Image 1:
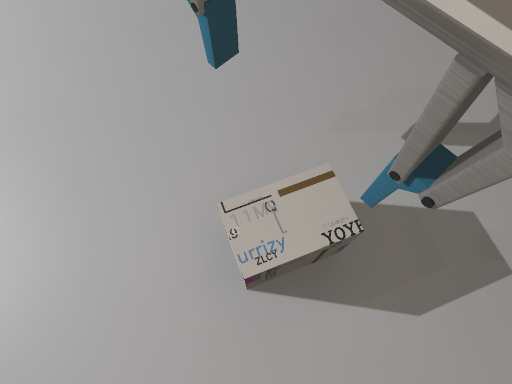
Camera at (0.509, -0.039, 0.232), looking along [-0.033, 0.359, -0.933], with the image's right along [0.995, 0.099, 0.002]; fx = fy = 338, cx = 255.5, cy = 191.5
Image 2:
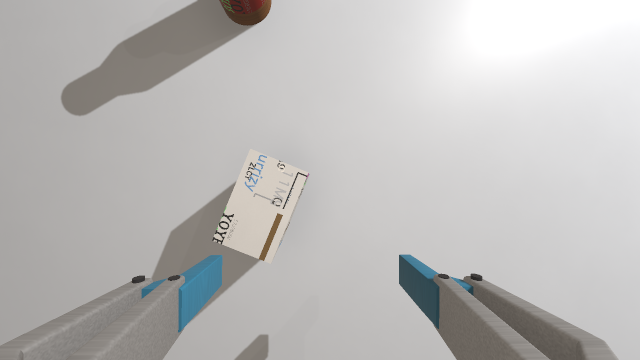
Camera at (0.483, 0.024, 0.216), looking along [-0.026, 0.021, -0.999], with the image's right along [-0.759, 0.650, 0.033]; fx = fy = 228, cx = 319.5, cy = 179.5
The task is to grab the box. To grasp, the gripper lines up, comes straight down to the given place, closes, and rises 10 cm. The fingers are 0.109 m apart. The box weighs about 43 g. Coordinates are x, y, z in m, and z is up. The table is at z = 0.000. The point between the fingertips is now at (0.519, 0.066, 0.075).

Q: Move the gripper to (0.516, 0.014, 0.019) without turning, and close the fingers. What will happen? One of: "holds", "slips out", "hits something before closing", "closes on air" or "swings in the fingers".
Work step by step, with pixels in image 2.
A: Open fingertips: (211, 195) and (339, 196)
Their height above the table: 0.019 m
Way in: clear.
The fingers overlap it by 0.040 m from their tips.
Width at the pads: 0.053 m
Once gripped, the pads press on it about 10° from head-on.
Weight: about 43 g
Center of mass: (268, 202), 0.004 m horizontally from the middle of where it's gripped
The pads can hold that.
Answer: holds

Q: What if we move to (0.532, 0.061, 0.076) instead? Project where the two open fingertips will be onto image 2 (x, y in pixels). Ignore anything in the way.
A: (200, 277) and (378, 276)

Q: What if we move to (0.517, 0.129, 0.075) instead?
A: (292, 343) and (465, 341)

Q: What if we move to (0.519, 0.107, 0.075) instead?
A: (266, 320) and (441, 318)

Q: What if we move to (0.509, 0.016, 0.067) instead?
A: (188, 196) and (357, 197)

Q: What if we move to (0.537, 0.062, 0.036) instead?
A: (221, 261) and (360, 260)

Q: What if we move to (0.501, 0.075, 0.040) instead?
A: (267, 245) and (407, 244)

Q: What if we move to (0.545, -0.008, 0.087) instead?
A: (90, 208) and (289, 209)

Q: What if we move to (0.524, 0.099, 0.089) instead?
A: (244, 330) and (439, 327)
